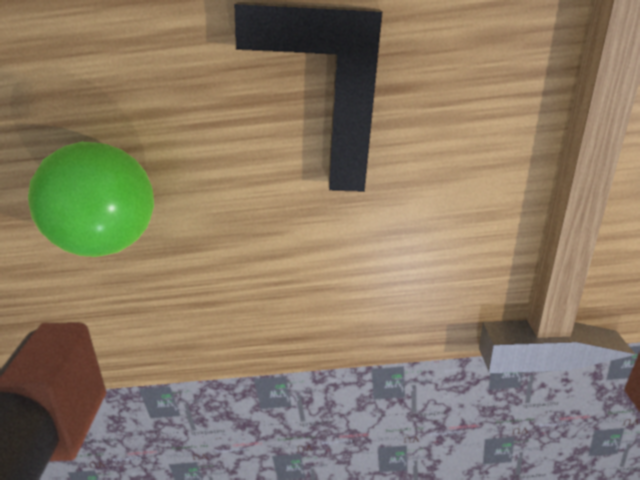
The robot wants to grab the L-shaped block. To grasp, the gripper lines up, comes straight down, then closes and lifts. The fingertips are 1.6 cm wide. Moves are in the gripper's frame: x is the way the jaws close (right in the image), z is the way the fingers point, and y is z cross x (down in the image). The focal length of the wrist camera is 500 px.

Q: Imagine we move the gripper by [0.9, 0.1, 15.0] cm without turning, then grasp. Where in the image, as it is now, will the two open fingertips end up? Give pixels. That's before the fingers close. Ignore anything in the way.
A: [243, 129] and [470, 128]

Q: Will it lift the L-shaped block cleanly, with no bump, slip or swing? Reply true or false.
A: true
